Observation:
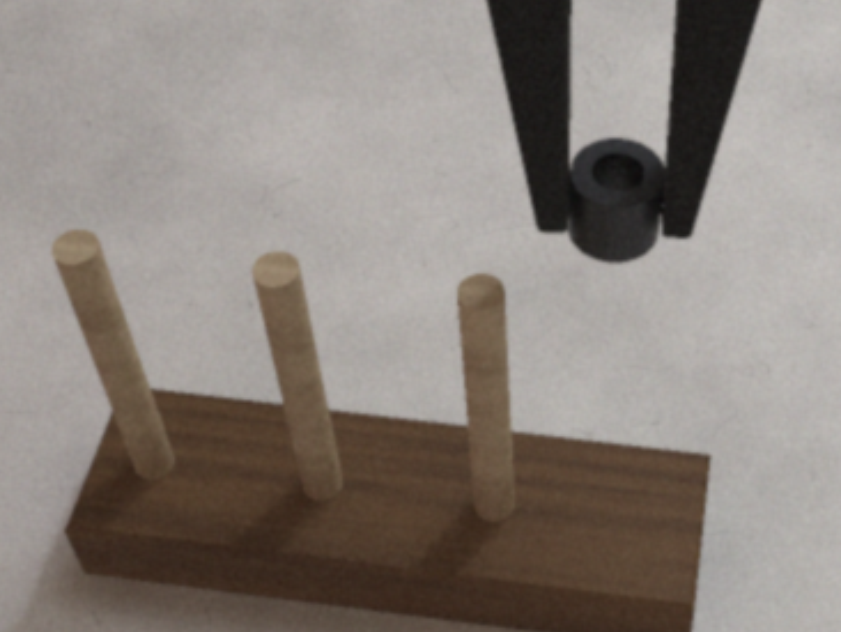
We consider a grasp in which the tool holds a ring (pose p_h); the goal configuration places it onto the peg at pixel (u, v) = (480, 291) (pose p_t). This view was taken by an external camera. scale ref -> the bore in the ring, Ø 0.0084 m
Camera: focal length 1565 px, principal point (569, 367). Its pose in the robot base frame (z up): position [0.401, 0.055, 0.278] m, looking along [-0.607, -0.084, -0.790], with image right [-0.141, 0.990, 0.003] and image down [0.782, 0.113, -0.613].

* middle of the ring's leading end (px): (613, 229)
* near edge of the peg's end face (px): (480, 310)
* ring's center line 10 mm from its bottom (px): (616, 187)
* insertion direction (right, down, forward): [0.00, 0.61, 0.79]
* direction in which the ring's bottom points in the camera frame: [-0.04, 0.60, 0.80]
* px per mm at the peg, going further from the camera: 4.6
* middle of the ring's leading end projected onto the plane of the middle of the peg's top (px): (612, 257)

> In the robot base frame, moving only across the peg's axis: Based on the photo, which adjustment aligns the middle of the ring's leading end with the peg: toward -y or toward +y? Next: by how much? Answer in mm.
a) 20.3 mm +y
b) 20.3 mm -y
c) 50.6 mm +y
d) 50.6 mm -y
b

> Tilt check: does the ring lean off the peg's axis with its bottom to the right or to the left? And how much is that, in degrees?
left, 2°

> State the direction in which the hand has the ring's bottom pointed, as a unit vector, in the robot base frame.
[-0.01, -0.04, -1.00]

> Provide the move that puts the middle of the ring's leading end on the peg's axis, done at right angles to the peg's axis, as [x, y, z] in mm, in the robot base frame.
[10.6, -20.3, 0.0]

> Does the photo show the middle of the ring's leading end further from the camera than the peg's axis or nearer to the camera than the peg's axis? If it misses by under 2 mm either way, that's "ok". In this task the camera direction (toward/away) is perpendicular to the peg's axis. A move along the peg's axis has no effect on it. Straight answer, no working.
further

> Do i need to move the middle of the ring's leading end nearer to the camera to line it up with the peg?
yes
